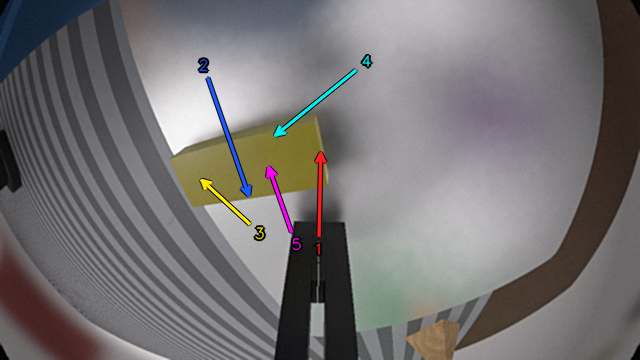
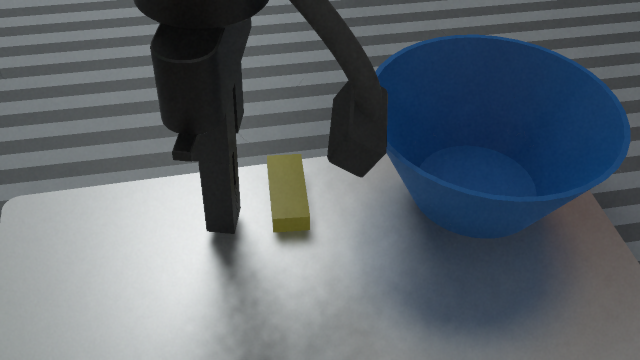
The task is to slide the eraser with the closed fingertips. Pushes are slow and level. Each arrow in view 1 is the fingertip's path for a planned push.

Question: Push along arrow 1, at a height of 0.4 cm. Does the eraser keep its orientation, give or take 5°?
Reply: No

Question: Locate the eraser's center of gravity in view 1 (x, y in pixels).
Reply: [246, 163]
